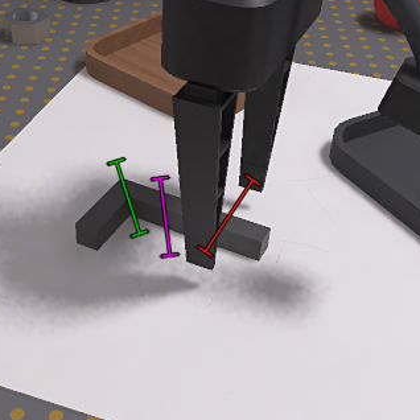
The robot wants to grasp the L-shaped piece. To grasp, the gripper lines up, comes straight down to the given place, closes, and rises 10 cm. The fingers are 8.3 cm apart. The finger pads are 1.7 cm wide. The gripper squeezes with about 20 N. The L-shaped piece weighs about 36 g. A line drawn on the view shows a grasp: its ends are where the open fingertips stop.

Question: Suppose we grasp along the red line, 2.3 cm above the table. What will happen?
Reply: The fingers miss it, and close on air.
